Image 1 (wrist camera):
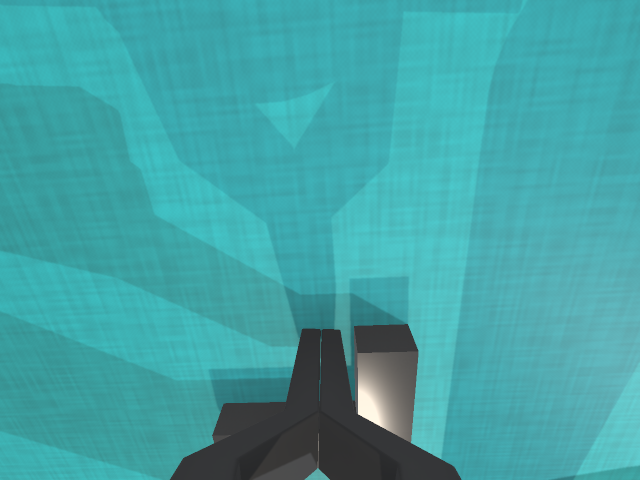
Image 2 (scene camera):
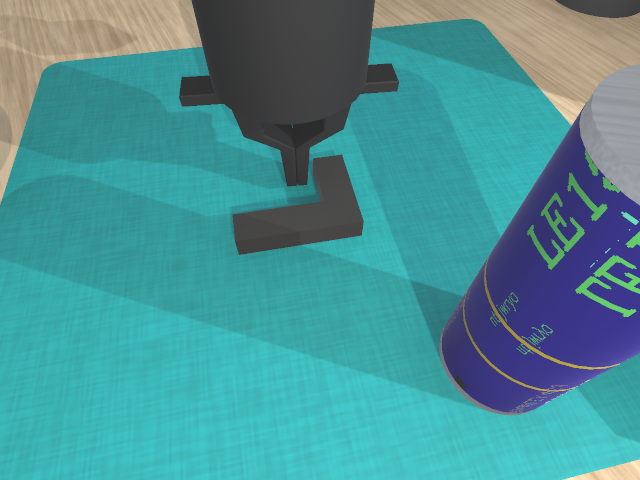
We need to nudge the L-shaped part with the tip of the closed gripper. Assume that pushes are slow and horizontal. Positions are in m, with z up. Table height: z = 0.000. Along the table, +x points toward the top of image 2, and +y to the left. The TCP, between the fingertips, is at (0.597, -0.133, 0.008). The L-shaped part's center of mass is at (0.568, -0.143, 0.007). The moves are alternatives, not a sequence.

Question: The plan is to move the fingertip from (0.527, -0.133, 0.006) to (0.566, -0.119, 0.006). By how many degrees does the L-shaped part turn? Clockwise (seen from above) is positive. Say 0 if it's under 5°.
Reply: 39

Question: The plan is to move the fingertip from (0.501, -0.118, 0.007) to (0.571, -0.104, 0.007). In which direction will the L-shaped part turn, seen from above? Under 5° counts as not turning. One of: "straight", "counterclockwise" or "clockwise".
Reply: clockwise

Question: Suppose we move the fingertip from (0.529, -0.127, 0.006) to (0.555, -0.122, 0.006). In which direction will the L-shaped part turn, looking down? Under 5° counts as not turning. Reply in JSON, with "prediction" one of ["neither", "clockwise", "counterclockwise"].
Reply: {"prediction": "clockwise"}
